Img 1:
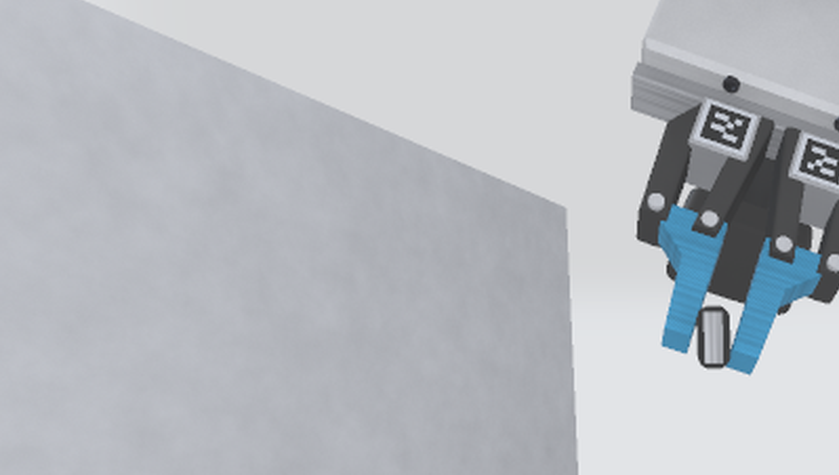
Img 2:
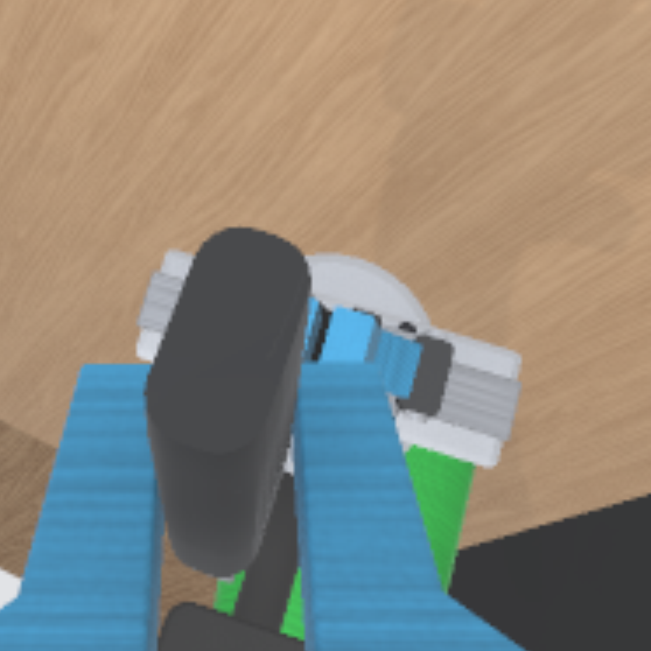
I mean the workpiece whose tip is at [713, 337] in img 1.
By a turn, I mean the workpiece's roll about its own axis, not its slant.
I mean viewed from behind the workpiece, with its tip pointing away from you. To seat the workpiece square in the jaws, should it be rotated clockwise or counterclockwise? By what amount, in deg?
counterclockwise, 19°
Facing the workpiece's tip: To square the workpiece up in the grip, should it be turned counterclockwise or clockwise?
clockwise
